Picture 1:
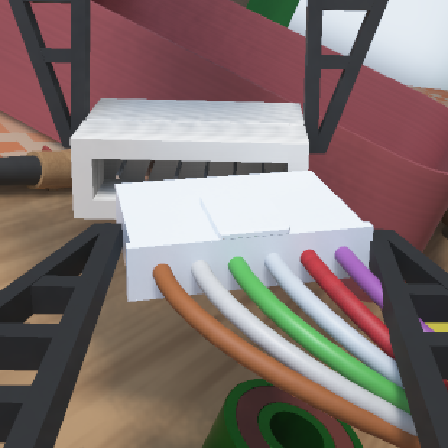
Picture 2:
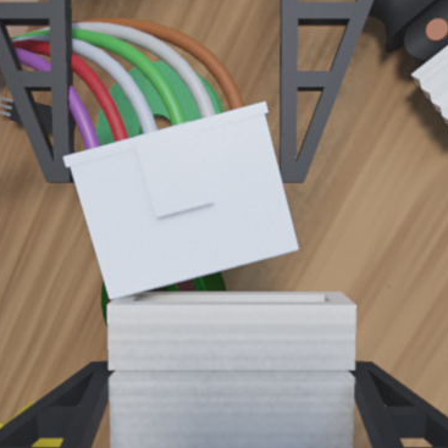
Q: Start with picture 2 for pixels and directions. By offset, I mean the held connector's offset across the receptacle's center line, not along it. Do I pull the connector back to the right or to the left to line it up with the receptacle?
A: right
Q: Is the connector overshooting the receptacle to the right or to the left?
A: left
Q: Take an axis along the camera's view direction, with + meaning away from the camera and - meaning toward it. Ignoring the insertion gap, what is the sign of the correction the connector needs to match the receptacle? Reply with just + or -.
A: -
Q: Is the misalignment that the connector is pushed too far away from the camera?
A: Yes
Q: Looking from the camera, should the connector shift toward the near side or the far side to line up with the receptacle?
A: Near side
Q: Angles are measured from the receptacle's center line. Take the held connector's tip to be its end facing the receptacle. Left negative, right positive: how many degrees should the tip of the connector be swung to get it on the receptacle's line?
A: -15°
